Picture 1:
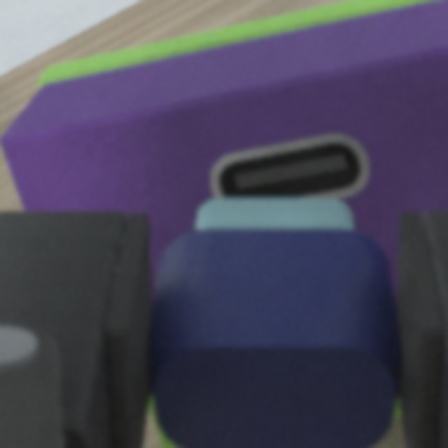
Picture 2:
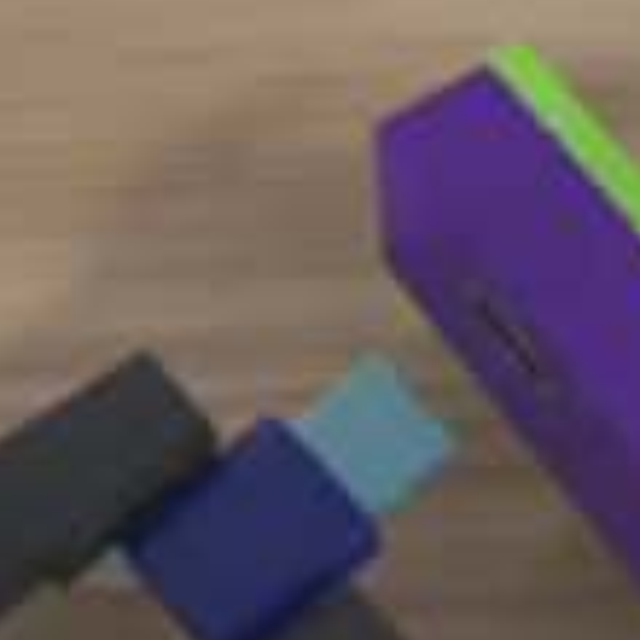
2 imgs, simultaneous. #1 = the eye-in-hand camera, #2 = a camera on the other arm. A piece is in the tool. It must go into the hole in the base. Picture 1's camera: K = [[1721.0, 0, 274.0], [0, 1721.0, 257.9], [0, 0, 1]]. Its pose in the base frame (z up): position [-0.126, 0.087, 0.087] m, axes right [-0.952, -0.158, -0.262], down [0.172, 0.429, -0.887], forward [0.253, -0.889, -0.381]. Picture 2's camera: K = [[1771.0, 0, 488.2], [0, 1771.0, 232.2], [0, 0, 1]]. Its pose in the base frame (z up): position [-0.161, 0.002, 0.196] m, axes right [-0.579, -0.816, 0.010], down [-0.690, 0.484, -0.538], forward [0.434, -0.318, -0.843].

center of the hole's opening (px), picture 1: [289, 175]
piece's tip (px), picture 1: [274, 221]
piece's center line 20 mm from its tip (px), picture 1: [274, 328]
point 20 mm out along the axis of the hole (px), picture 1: [250, 273]
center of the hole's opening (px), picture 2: [508, 338]
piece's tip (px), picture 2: [412, 404]
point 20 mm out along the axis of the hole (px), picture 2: [346, 438]
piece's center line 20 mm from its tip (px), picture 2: [261, 534]
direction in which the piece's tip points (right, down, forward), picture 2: [0.71, -0.59, 0.37]
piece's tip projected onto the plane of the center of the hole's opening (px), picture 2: [514, 340]
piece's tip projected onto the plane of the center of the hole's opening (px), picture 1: [297, 162]
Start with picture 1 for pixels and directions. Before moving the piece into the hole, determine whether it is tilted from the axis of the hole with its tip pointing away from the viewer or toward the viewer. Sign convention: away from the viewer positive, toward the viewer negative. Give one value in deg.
4.8
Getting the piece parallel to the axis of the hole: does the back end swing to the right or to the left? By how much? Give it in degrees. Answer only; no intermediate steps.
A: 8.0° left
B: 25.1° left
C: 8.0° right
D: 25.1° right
A
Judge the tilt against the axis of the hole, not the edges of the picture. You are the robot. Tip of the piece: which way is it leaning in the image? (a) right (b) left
b
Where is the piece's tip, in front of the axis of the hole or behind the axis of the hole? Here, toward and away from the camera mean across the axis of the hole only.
in front
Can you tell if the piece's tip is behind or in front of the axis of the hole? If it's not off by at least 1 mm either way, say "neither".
in front
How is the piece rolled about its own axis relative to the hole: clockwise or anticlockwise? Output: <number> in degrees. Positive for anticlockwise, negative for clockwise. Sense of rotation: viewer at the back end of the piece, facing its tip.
-15.2
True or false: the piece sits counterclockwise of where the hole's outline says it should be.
False.
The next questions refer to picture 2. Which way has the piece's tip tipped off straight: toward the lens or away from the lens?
Away from the lens, by 3.2°.
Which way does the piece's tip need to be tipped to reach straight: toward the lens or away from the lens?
Toward the lens, by 3.2°.
